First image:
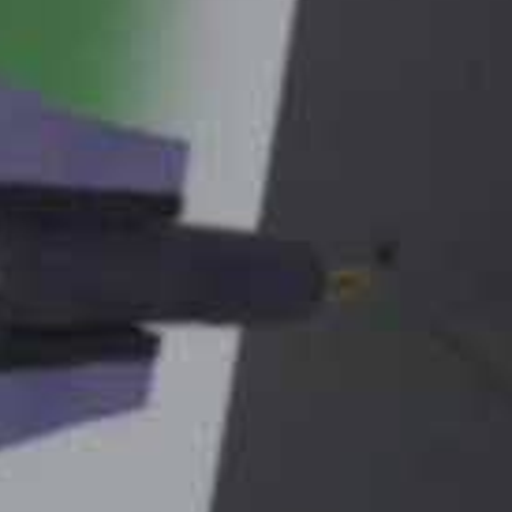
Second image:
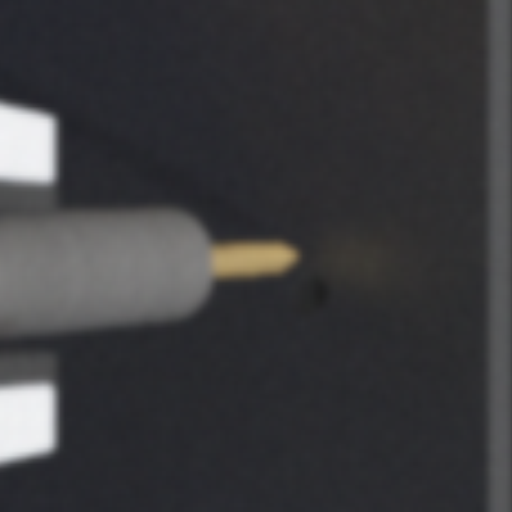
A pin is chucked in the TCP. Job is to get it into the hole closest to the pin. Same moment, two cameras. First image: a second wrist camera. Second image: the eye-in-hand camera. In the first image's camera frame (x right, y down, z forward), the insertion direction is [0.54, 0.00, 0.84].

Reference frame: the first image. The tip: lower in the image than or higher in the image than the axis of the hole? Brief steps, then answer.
Tip at (378, 285), hole at (389, 254)
Gap along the axis ≈ 1.7 mm
Pushed straight in, it lands at (386, 285)
Its miss has a component of 30.7 px toward the bottom of the picture
Scale that way ≈ 10.82 px/mm
Offset = 30.7 / 10.82 = 2.8 mm
Final answer: Lower
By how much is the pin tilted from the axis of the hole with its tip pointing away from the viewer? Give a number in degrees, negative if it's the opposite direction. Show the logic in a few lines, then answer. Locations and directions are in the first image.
If it were straight, the pin would be seen about 27° from end-on
It's seen about 25° from end-on
Its tail end leans 27 - 25 = 2° toward the viewer, so its tip points away from the viewer
Final answer: 2
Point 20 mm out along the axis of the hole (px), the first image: (280, 253)
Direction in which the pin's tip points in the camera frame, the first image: [0.51, 0.04, 0.86]
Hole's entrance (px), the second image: (308, 293)
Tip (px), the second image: (295, 256)
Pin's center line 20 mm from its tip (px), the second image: (152, 265)
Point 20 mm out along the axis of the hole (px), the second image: (176, 294)
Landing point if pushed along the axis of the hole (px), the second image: (305, 256)
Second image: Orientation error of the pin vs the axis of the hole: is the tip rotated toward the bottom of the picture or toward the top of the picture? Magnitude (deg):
3° up
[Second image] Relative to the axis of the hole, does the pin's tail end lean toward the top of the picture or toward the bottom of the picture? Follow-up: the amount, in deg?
3° down
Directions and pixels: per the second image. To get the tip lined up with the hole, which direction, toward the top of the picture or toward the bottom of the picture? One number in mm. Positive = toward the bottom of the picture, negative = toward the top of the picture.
2.8
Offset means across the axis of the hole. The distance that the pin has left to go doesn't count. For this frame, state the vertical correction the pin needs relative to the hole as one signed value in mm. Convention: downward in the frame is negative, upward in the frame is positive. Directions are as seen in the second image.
-2.8 mm
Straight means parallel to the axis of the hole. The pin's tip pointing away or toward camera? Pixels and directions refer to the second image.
toward
